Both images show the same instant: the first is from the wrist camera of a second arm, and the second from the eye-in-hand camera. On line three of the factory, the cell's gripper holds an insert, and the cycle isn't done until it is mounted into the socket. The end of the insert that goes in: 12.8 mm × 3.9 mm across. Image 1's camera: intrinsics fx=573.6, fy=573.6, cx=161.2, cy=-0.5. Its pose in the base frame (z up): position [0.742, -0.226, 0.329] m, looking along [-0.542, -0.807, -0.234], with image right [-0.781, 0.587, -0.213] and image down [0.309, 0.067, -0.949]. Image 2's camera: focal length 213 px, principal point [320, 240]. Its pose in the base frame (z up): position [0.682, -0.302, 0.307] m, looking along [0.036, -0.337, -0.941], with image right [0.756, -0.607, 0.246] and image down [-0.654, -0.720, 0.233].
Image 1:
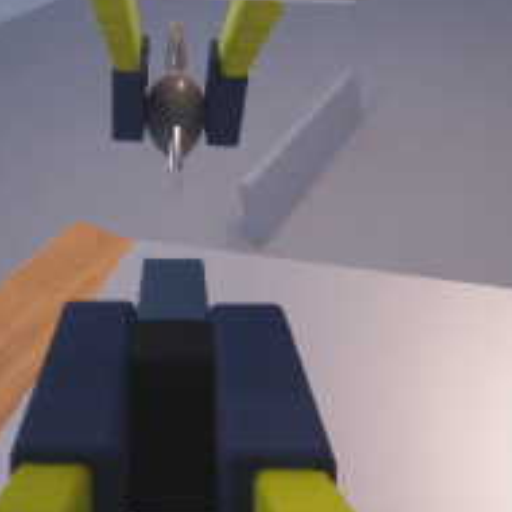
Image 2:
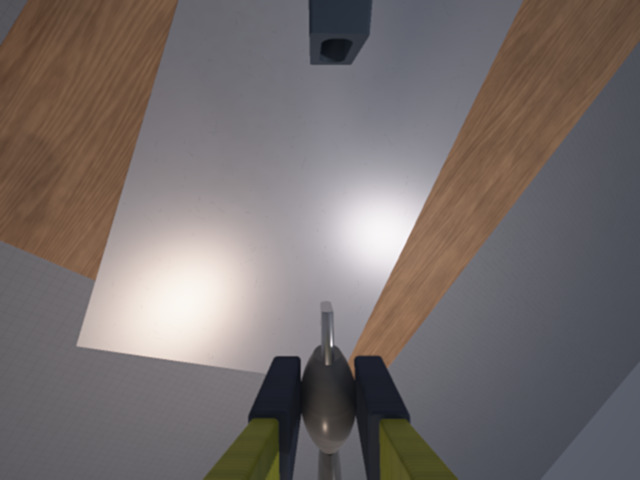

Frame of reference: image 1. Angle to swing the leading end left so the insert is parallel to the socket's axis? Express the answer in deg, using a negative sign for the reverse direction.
0

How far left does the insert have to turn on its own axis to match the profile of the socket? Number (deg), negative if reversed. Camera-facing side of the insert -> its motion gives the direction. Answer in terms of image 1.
0

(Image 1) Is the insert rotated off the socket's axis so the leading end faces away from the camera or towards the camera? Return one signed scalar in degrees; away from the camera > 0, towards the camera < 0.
+28

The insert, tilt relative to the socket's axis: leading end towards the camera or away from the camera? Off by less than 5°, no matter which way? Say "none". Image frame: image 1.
Away

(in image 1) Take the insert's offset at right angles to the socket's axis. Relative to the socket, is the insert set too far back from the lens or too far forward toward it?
Too far back from the lens, 1.5 mm.

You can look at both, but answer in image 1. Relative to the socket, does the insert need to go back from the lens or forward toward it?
Forward toward the lens, 1.5 mm.
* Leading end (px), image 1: [175, 185]
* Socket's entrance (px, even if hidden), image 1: [172, 317]
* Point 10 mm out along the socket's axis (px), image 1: [173, 284]
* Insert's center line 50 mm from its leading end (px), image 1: [175, 74]
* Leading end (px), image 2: [326, 306]
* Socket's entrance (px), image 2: [334, 52]
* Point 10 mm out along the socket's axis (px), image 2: [332, 114]
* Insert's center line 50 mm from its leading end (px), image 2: [329, 455]
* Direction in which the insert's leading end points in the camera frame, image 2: [-0.02, -1.00, 0.01]
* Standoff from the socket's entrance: 65.8 mm
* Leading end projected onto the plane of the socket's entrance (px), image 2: [331, 54]
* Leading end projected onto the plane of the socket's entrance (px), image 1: [175, 327]

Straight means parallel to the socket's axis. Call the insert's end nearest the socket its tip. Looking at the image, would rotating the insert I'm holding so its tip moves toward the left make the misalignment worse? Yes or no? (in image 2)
Yes
